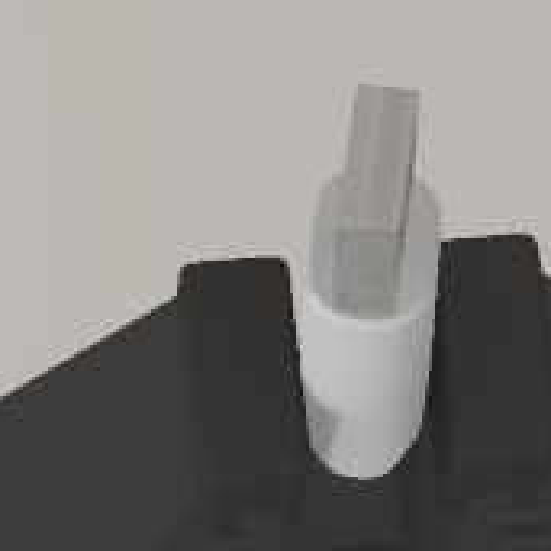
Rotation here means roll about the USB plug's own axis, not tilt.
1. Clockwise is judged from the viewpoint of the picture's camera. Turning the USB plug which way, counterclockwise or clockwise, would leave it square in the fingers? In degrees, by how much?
14° counterclockwise
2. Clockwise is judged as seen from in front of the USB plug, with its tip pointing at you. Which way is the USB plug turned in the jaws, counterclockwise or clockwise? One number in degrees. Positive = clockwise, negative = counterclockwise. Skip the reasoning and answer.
14
